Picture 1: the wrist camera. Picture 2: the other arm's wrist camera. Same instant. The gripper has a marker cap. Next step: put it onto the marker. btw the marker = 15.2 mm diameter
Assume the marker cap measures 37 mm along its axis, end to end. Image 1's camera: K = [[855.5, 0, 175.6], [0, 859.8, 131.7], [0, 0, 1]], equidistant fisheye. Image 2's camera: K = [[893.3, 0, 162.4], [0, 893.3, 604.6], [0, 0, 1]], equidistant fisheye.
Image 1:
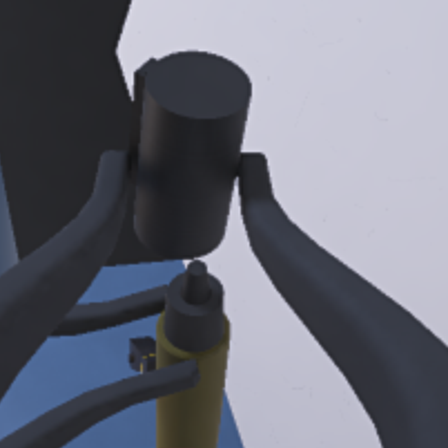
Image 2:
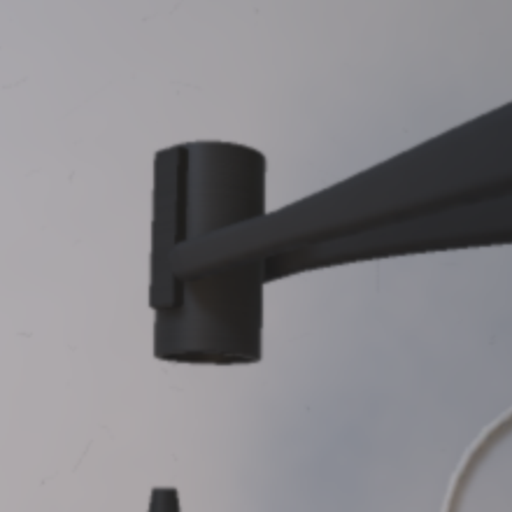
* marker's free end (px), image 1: (197, 267)
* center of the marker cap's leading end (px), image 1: (179, 225)
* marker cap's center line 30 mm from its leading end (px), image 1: (194, 112)
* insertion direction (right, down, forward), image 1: [-0.02, 0.75, 0.66]
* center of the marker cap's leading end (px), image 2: (207, 358)
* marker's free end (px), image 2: (164, 488)
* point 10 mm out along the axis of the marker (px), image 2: (165, 433)
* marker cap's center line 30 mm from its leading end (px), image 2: (212, 193)
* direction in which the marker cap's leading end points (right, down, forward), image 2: [-0.03, 0.99, 0.16]
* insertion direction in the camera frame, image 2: [-0.01, 0.97, 0.23]
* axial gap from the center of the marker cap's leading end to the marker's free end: 23 mm
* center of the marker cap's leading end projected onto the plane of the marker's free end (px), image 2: (205, 492)
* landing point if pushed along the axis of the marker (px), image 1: (177, 295)

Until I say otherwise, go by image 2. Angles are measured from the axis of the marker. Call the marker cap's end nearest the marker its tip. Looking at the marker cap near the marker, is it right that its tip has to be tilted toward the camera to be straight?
No

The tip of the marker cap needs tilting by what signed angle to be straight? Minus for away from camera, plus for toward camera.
-4°

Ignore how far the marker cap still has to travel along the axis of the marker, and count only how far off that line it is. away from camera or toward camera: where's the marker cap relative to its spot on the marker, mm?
toward camera, 6 mm

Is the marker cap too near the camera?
Yes

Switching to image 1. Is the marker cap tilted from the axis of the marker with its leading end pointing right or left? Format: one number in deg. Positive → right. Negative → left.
-4

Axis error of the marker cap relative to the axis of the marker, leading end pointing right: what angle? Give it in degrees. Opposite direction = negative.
-4

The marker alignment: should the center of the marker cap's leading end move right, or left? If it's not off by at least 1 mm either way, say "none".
right
